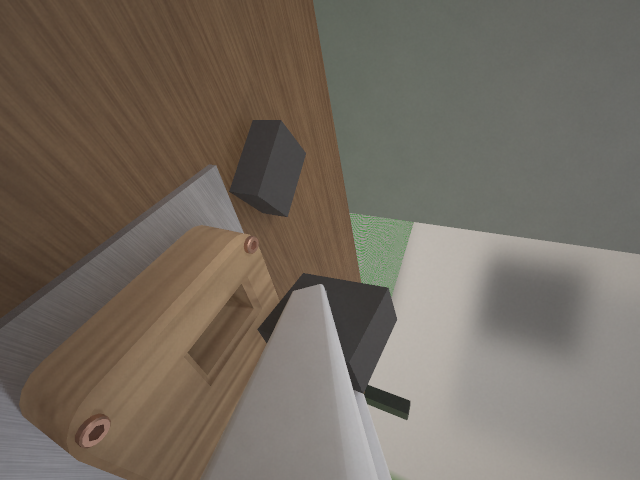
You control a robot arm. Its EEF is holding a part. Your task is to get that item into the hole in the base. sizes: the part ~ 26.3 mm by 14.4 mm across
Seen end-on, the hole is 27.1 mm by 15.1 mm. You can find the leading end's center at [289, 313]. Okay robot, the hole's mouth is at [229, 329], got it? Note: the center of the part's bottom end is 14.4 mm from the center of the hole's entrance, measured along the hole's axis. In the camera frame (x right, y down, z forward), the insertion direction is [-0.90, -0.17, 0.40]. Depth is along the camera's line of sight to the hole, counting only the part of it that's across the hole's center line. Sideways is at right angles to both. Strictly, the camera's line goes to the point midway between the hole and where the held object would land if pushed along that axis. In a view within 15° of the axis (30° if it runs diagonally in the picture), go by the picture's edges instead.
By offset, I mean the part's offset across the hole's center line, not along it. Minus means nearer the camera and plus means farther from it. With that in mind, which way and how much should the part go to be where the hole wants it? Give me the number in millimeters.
-9.6 mm
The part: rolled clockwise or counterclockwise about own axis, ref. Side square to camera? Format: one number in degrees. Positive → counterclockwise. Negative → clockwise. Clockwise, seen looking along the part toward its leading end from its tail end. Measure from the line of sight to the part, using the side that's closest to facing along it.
-32
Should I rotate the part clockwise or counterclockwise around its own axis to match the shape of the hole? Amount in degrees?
counterclockwise, 2°
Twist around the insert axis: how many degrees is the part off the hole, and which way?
2°, clockwise
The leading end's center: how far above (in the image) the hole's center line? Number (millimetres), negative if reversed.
+11.2
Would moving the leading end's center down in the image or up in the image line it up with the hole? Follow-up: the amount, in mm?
down, 11.2 mm
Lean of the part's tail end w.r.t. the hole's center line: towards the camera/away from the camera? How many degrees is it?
towards, 14°
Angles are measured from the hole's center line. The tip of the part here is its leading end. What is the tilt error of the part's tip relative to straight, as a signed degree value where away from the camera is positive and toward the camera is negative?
+14°
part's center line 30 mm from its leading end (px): [365, 334]
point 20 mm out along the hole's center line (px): [280, 348]
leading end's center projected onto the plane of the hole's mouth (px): [256, 302]
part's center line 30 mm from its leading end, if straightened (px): [372, 338]
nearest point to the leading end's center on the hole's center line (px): [265, 342]
